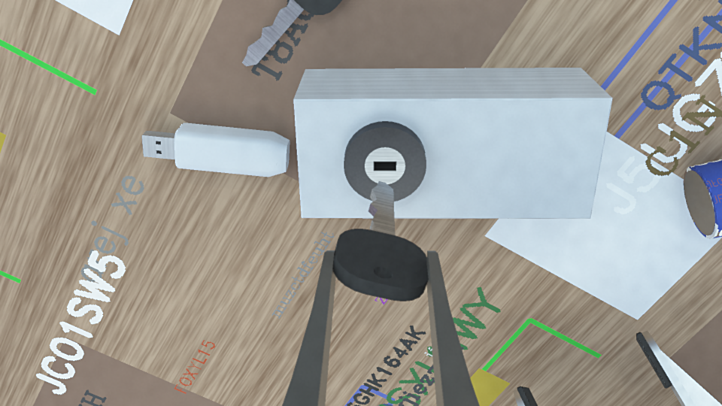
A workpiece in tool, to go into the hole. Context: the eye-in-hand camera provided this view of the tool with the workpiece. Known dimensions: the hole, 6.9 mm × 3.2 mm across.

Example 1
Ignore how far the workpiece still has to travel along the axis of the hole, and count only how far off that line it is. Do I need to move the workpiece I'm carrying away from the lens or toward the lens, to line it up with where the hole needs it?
I need to move it away from the lens.
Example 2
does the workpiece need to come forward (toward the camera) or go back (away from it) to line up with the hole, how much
back, 3.2 mm
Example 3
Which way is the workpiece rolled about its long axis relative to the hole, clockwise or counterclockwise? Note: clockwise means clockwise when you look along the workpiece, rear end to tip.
Clockwise
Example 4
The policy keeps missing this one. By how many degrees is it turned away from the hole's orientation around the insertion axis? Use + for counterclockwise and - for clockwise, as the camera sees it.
-14.6°
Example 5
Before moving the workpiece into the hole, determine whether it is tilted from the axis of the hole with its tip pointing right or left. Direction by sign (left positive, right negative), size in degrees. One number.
0.0
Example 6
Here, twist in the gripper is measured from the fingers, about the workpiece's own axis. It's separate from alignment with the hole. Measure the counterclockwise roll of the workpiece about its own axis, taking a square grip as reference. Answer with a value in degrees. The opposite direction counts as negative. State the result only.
-14.6
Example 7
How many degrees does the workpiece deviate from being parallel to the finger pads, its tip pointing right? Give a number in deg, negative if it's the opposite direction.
0.0
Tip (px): (381,185)
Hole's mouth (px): (384,166)
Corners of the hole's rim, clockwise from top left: (373,161), (396,161), (396,170), (373,170)
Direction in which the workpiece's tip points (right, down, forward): [0.03, -0.46, 0.89]
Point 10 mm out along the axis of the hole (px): (385,180)
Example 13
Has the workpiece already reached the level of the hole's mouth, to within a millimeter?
No
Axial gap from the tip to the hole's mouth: 19.8 mm
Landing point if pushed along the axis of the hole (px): (381,156)
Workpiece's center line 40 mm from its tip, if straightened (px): (381,269)
